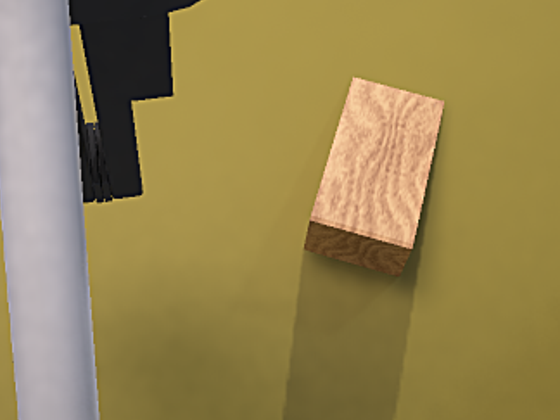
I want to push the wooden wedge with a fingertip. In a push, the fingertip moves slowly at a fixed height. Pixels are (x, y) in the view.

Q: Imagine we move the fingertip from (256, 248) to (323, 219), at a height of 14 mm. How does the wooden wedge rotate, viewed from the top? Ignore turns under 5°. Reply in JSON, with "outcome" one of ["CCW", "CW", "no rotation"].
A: {"outcome": "CCW"}
